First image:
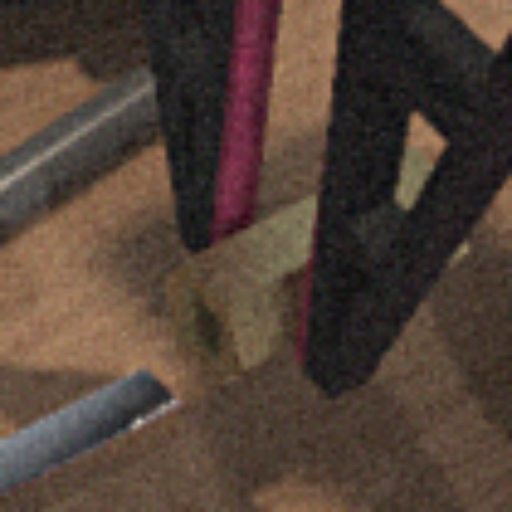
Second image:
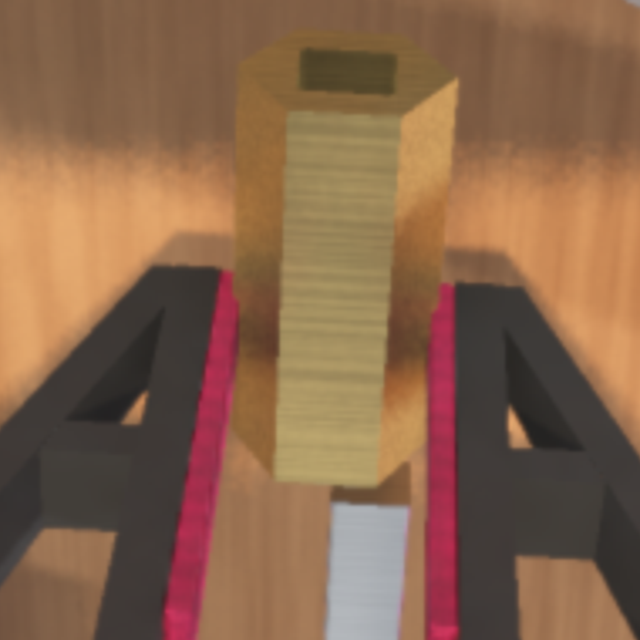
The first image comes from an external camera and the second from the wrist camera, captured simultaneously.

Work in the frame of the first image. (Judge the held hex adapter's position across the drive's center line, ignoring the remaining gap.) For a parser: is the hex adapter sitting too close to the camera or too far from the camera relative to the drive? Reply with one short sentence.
It is too close to the camera.
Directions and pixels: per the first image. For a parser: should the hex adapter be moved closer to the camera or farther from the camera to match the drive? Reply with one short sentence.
It should be moved farther from the camera.
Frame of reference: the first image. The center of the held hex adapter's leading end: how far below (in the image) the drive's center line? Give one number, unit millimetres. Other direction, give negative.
-6
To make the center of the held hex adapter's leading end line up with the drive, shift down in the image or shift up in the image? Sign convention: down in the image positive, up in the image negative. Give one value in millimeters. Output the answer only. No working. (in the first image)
6
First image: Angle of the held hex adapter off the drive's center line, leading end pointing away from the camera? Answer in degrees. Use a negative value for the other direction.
0
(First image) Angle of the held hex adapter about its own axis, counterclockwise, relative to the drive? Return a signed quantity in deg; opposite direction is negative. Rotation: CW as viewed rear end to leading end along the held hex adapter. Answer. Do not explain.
0
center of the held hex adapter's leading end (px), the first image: (201, 323)
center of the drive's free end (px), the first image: (161, 403)
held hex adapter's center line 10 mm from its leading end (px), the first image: (277, 285)
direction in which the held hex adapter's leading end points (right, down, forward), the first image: [-0.83, 0.46, -0.31]
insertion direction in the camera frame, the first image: [-0.83, 0.46, -0.31]
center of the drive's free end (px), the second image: (371, 481)
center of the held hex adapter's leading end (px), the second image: (328, 436)
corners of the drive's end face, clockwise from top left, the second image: (333, 456), (411, 461), (410, 508), (330, 503)
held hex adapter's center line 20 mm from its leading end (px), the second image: (340, 204)
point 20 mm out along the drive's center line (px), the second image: (386, 265)
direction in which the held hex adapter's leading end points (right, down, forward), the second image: [-0.05, 0.82, 0.57]
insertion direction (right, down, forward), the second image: [-0.05, 0.82, 0.57]
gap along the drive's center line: 7 mm
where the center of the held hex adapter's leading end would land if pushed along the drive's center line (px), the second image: (324, 515)
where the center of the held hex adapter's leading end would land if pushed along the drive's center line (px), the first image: (144, 352)
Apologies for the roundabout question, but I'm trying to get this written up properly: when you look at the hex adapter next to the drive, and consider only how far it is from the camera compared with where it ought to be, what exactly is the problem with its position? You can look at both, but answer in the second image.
It's too close to the camera
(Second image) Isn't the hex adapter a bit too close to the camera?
Yes
